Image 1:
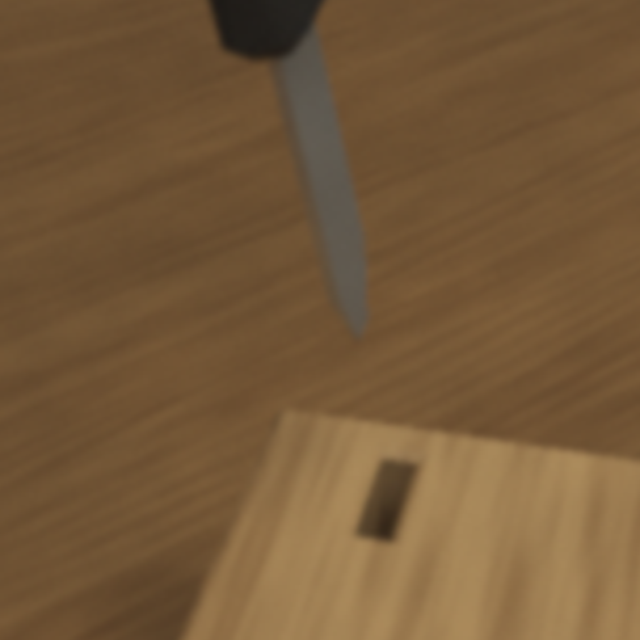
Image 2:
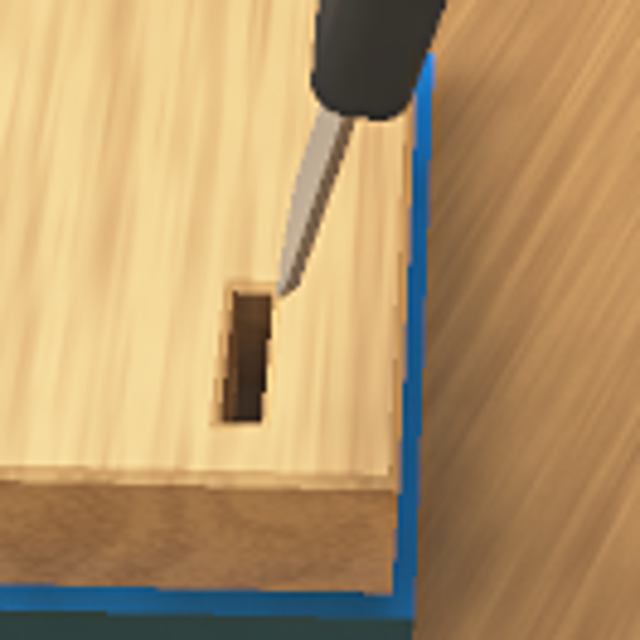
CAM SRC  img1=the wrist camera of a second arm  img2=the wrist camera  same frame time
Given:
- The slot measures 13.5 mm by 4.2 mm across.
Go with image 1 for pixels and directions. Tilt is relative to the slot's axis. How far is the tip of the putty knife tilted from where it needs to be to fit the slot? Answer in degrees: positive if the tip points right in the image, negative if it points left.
+11°
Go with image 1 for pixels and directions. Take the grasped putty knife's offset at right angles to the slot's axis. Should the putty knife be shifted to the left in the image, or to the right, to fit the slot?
It should be shifted to the right.
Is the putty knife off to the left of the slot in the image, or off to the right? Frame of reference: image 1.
It's off to the left.
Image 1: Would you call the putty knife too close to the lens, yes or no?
No
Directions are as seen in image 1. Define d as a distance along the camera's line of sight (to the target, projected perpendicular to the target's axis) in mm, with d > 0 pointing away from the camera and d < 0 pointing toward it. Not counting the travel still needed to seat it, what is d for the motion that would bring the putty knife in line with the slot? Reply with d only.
-3.4
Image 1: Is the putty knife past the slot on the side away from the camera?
Yes
